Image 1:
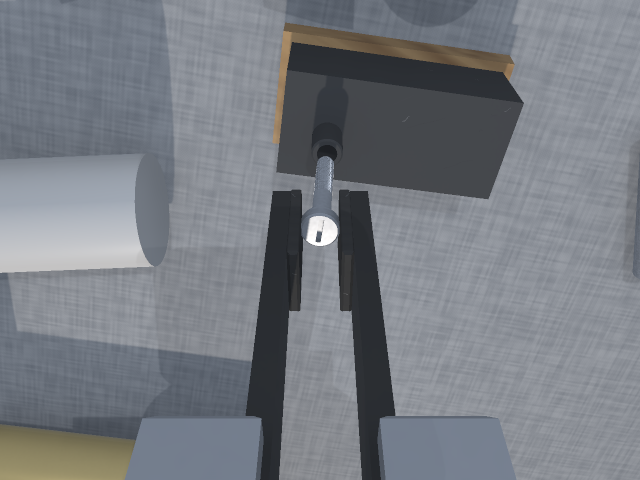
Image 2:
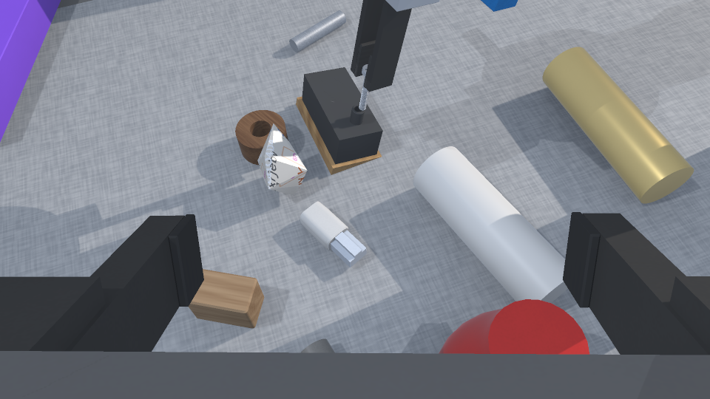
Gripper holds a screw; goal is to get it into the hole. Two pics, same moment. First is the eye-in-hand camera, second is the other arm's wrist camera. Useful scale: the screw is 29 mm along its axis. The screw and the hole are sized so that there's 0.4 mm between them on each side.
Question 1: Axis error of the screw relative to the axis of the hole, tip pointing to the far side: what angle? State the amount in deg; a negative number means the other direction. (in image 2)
+2.9
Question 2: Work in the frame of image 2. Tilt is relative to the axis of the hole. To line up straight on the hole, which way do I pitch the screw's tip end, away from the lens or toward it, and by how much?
Toward the lens, 2.9°
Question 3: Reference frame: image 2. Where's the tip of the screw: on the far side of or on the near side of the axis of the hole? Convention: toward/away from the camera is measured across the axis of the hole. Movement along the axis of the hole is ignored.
Far side
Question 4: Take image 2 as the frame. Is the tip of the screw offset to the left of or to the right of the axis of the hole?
Right
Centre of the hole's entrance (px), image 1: (327, 154)
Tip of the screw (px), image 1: (325, 163)
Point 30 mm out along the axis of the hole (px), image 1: (326, 229)
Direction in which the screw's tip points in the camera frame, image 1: [0.05, -0.56, 0.83]
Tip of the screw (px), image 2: (362, 107)
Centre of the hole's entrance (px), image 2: (358, 109)
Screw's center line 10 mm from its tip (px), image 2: (364, 95)
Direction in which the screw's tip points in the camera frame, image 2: [-0.12, 0.56, 0.82]
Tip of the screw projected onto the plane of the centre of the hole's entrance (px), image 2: (362, 108)
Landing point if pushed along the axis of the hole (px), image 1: (325, 163)
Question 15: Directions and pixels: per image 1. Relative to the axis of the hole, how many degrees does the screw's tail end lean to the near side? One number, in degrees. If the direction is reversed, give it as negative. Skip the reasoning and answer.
+2.5
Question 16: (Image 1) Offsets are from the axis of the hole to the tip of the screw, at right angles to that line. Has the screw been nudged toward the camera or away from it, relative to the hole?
Away from it
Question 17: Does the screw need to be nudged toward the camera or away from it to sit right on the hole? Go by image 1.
Toward it
